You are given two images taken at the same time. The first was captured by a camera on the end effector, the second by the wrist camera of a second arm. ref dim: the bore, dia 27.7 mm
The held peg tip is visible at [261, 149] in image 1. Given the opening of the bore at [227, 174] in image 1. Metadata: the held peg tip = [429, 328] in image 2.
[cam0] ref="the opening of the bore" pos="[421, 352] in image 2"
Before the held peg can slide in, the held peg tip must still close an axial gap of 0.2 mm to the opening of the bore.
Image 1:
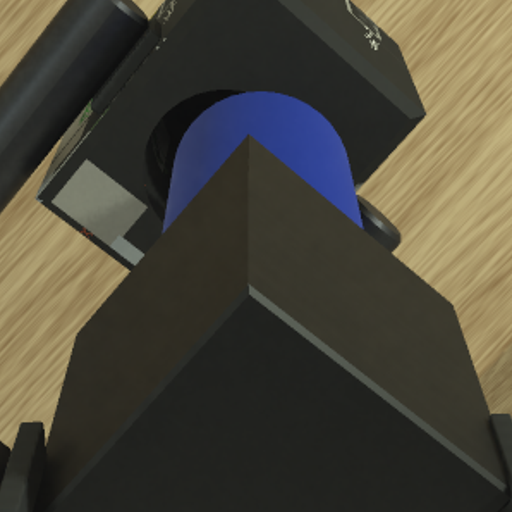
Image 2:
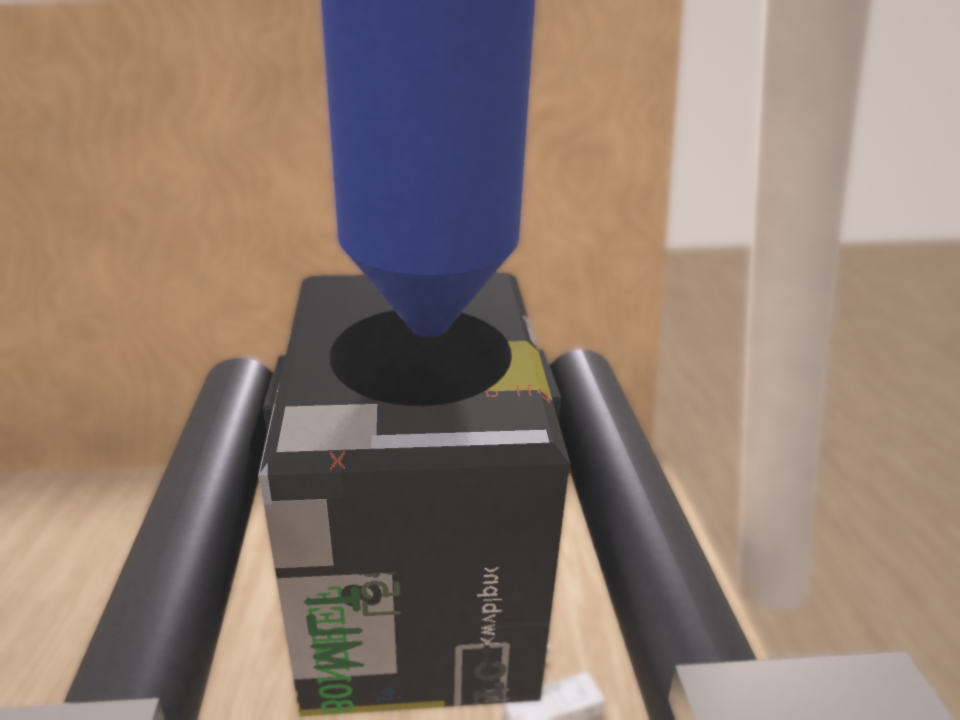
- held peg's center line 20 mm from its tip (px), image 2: [429, 209]
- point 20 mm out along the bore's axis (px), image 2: [419, 230]
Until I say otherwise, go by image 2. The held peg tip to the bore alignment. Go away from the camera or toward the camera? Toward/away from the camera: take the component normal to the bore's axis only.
toward
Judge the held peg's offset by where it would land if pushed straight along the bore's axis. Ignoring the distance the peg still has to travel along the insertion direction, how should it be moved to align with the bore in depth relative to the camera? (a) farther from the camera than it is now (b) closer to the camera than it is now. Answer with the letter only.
b
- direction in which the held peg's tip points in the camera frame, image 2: [-0.03, 0.84, 0.54]
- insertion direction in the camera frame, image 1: [-0.08, -0.47, 0.88]
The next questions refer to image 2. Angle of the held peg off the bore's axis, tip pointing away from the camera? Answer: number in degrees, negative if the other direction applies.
0
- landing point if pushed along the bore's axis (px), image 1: [261, 148]
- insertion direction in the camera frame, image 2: [-0.03, 0.84, 0.55]
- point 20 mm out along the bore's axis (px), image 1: [225, 214]
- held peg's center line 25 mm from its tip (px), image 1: [262, 198]
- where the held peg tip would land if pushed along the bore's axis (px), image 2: [429, 328]
